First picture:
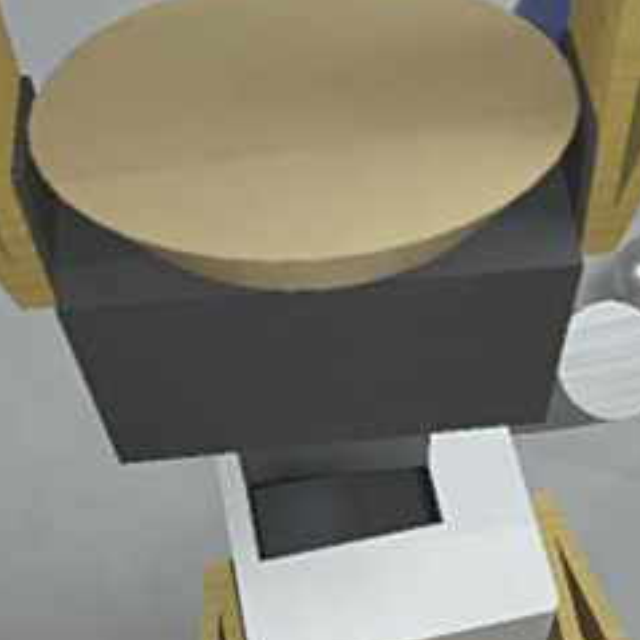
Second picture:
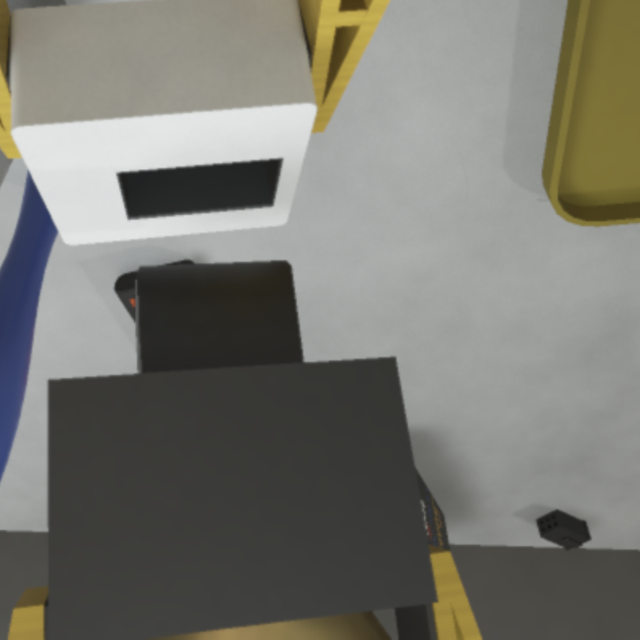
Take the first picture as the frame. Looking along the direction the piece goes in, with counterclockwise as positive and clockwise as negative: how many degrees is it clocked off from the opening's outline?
-6.0°
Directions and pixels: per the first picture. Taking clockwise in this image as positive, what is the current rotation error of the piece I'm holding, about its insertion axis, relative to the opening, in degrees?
+6.0°
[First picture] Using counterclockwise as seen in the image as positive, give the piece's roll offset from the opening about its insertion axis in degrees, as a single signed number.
-6.0
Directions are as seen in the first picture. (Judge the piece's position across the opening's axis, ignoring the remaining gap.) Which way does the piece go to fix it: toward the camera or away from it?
Toward the camera, 2.6 mm.
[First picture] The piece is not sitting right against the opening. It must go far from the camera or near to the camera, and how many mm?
Near to the camera, by 2.6 mm.
